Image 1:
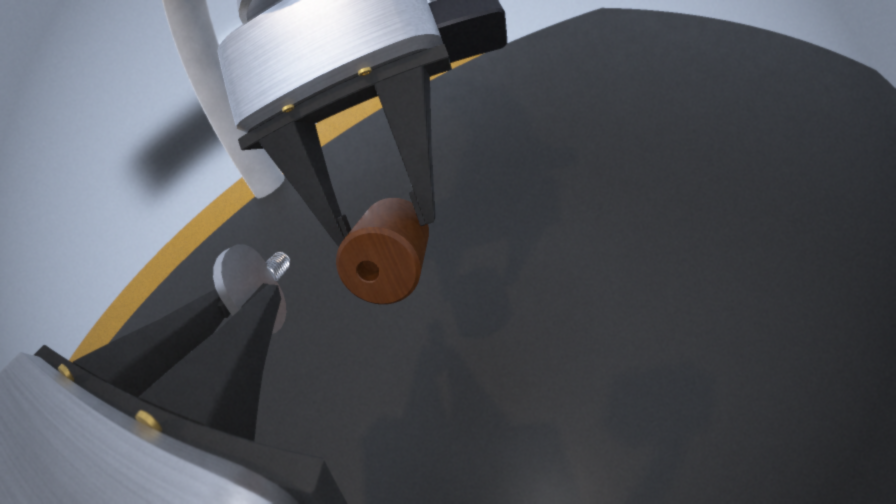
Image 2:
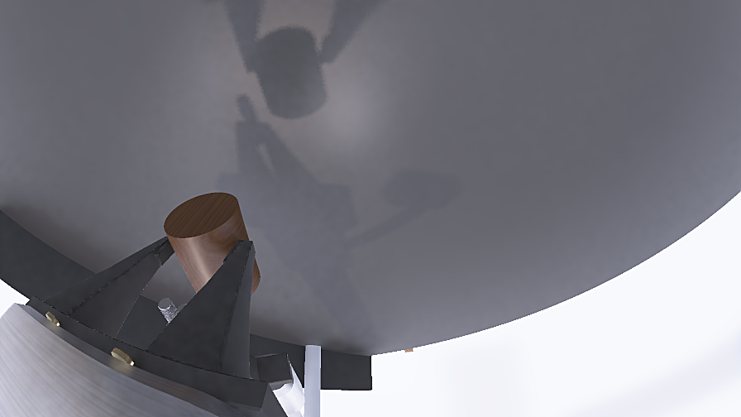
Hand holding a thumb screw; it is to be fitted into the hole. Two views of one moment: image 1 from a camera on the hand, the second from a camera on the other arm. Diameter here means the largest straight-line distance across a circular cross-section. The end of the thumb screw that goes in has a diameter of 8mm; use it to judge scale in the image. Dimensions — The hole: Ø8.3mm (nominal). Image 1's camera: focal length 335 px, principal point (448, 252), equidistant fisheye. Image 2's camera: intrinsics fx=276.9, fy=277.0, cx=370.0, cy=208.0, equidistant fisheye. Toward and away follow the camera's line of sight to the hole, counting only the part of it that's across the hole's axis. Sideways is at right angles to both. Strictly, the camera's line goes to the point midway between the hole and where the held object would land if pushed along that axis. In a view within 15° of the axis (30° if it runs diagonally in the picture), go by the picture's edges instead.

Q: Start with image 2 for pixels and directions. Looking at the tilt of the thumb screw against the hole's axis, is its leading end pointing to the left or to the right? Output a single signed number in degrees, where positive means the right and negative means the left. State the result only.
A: 2
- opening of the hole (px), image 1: (367, 271)
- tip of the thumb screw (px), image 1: (282, 260)
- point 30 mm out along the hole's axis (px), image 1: (343, 321)
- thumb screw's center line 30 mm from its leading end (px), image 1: (237, 304)
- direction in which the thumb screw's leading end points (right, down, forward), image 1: [0.07, -0.42, 0.91]
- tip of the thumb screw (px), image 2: (164, 303)
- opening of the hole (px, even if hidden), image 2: (222, 283)
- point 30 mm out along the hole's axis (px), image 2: (242, 321)
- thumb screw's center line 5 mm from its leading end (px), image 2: (169, 310)
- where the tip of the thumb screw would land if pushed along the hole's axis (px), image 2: (162, 299)
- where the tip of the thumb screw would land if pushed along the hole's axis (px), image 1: (285, 257)

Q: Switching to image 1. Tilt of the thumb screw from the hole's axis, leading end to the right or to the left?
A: right

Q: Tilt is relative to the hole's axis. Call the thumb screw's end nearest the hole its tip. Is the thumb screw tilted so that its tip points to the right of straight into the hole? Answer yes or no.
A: yes
